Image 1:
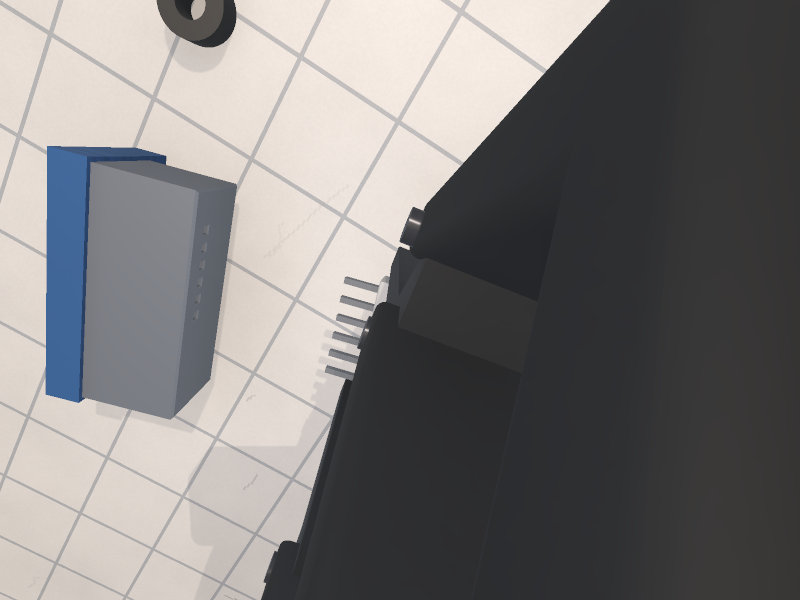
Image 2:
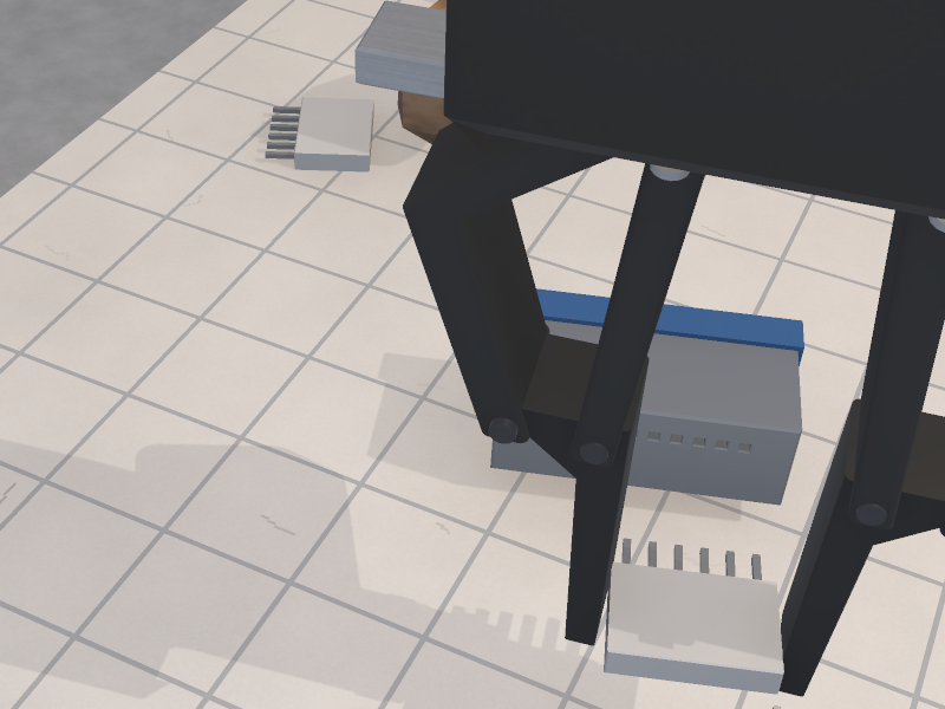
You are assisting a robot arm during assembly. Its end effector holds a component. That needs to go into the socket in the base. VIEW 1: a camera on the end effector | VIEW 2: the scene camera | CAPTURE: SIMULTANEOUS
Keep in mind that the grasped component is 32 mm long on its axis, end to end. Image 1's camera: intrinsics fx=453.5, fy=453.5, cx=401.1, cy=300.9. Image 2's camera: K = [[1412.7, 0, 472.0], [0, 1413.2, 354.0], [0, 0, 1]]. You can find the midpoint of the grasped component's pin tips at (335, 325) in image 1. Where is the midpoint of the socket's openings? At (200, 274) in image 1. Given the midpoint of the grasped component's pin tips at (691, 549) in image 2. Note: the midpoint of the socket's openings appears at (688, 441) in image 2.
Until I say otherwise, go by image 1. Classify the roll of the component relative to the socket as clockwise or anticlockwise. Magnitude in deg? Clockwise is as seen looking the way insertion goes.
0 deg
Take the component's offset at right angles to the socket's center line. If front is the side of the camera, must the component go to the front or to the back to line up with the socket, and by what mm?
To the back, 10 mm.
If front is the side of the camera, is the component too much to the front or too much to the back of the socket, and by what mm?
Too much to the front, 10 mm.
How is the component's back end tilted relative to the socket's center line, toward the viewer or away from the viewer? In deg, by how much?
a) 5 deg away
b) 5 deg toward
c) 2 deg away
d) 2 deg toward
b
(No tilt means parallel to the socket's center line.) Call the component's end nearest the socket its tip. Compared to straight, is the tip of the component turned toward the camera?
No
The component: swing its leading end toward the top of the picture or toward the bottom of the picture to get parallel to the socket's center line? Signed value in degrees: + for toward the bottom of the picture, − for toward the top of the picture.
+1
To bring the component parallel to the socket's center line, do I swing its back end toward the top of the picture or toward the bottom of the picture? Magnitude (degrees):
Up, 1 deg
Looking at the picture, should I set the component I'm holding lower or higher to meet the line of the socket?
higher
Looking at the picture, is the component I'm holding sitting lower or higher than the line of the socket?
lower
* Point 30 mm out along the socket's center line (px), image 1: (305, 302)
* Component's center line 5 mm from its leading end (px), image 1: (353, 331)
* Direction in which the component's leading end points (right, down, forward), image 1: [-0.96, -0.27, 0.07]
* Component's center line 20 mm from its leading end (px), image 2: (692, 624)
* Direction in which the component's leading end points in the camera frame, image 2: [0.11, -0.59, 0.80]
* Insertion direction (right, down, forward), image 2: [0.13, -0.66, 0.74]
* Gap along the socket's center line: 41 mm
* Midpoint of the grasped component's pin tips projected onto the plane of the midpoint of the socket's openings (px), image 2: (694, 407)
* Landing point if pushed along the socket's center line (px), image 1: (181, 285)
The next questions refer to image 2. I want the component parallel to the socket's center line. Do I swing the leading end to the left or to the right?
Right
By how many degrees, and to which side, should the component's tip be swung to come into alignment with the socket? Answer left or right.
2 degrees, right
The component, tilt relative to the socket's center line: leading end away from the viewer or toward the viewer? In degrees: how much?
Away, 5 deg
